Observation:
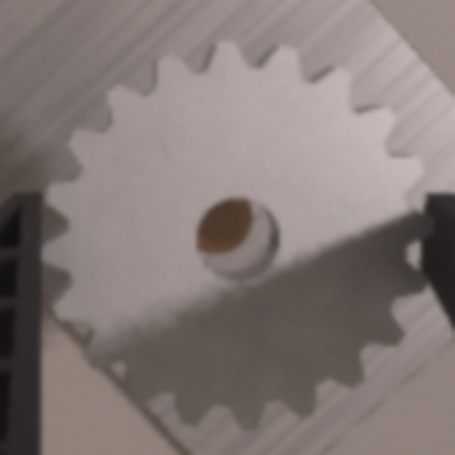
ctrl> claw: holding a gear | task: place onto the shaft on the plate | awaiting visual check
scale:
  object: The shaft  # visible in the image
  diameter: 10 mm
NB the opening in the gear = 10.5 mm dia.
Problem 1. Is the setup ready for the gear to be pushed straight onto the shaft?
Yes. It's lined up and straight, so push it straight on.
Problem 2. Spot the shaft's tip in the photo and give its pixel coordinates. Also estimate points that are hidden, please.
(218, 219)
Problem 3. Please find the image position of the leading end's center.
(229, 231)
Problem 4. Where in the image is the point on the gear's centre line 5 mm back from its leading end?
(234, 236)
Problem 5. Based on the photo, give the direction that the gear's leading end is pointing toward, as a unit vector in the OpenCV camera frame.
[0.00, -0.12, 0.99]
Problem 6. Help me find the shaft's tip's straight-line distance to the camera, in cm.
19.6 cm
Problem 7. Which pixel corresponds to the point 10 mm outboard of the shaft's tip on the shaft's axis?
(227, 229)
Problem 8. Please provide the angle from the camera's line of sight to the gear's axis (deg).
10 degrees
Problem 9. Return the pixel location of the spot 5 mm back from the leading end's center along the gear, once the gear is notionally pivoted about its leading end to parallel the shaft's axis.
(234, 236)
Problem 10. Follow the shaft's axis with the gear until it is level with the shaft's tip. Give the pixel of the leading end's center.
(219, 220)
